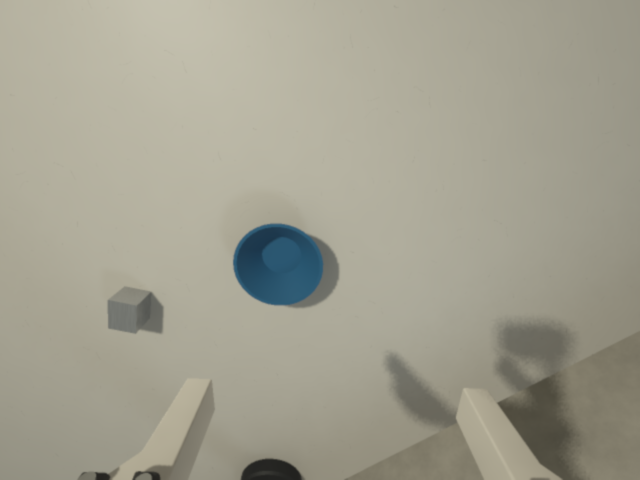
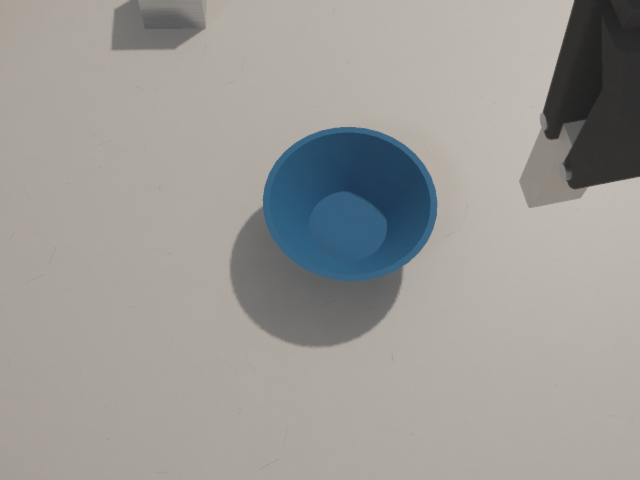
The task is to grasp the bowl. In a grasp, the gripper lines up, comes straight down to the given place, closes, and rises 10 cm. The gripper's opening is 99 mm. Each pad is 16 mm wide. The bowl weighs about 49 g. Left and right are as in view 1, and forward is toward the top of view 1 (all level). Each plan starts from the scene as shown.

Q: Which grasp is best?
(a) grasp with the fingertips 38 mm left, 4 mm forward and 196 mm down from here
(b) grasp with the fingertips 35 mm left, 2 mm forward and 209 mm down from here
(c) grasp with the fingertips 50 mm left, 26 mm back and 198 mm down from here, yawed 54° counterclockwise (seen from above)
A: (c)
